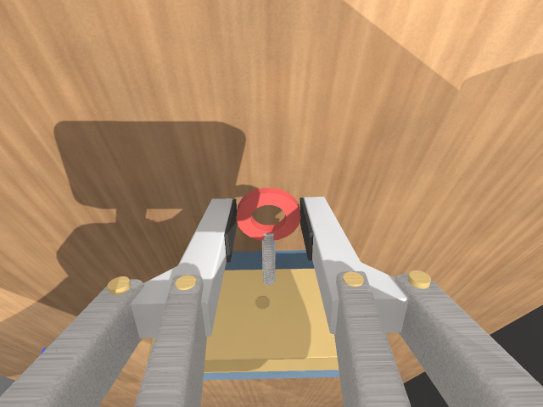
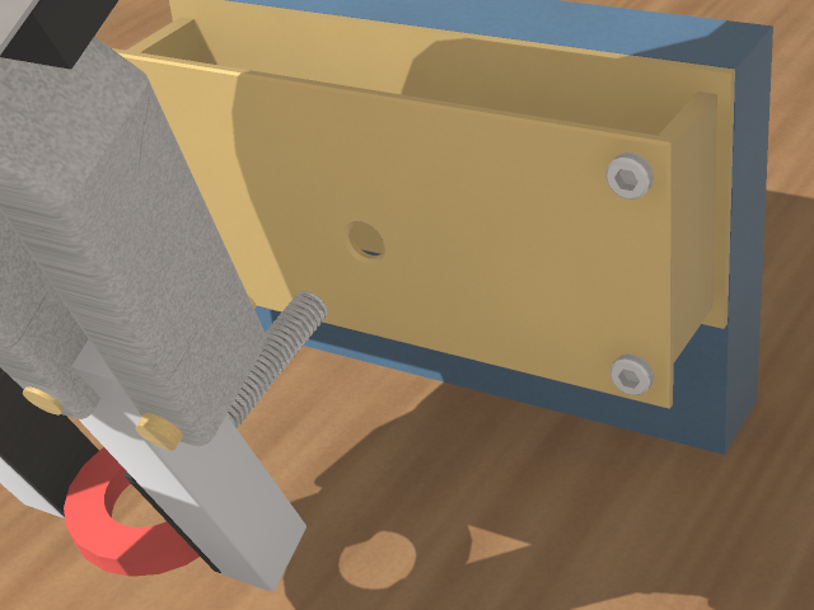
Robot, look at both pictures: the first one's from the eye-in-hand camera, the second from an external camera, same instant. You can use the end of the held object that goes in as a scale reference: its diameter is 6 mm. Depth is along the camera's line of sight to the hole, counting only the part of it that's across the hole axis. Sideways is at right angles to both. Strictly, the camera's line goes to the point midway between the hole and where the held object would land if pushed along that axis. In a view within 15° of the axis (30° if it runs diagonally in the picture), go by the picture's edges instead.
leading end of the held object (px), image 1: [269, 280]
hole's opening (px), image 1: [262, 301]
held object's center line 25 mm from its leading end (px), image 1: [268, 244]
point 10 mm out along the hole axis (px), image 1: [261, 293]
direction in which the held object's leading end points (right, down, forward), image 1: [0.00, 0.77, 0.64]
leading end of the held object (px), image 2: [312, 304]
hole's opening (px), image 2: [364, 242]
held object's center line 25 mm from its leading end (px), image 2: [223, 414]
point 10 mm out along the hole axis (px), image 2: [330, 273]
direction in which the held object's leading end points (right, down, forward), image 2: [0.48, -0.64, 0.60]
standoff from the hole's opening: 11 mm
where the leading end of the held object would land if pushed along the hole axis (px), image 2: [349, 270]
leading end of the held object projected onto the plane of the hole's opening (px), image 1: [269, 290]

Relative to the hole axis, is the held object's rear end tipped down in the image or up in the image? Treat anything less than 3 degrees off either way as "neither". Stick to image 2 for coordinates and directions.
down

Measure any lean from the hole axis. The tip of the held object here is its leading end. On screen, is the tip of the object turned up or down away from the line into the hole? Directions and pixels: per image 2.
up

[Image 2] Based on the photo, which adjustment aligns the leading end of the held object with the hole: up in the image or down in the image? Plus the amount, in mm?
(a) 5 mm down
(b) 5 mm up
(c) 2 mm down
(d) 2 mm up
d

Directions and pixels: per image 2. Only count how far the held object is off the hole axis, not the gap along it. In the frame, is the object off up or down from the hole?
down

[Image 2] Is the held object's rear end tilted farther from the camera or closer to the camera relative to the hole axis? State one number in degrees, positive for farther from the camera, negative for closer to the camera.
7

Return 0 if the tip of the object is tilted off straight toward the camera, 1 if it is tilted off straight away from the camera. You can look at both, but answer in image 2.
0

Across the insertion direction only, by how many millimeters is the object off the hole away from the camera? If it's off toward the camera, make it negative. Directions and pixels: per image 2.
+7 mm

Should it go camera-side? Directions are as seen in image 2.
Yes.

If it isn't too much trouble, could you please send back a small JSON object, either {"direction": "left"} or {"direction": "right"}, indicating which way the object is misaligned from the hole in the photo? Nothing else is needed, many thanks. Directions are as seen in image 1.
{"direction": "right"}
